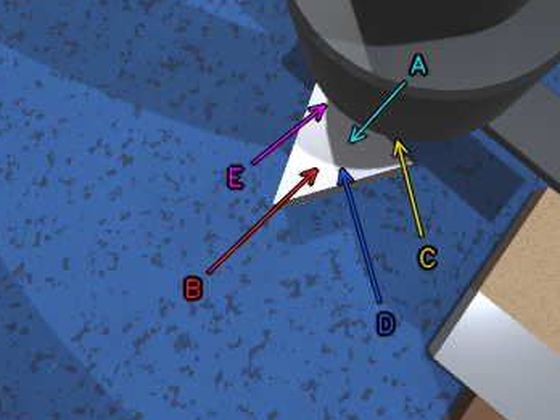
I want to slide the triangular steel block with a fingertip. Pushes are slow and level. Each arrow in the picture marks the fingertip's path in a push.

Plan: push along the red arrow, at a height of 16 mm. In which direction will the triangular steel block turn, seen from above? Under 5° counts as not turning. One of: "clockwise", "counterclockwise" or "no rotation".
no rotation
